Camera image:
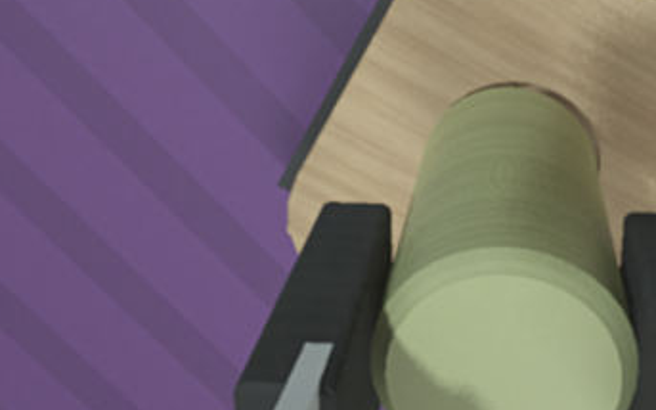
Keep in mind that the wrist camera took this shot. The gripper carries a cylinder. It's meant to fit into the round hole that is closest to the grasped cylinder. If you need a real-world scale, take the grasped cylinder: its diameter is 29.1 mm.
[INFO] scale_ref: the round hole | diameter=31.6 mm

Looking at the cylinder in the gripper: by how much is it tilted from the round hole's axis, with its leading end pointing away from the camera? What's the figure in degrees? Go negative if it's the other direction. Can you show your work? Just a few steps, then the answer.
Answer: Leading end at [508, 163]
50 mm back along its center line: [503, 366]
If it were straight, that would be at [503, 370]
The difference has a component of 3.7 px closer to the camera
At about 7.77 px/mm, that's 3.7 / 7.77 = 0.5 mm
Its rear end leans asin(0.5 / 50) = 1° that way, so its leading end points farther from the camera
Final answer: 1
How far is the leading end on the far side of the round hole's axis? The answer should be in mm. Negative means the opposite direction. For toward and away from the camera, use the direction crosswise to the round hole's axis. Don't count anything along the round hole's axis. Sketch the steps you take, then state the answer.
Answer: Leading end at [508, 163], round hole at [513, 163]
Gap along the axis ≈ 7.8 mm
Pushed straight in, it lands at [508, 144]
Its miss has a component of 18.9 px closer to the camera
Scale that way ≈ 5.05 px/mm
Offset = 18.9 / 5.05 = 3.7 mm
Final answer: -3.7
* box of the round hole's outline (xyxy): [428, 82, 600, 239]
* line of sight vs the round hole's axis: 26°
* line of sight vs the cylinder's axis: 26°
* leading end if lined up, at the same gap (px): [513, 183]
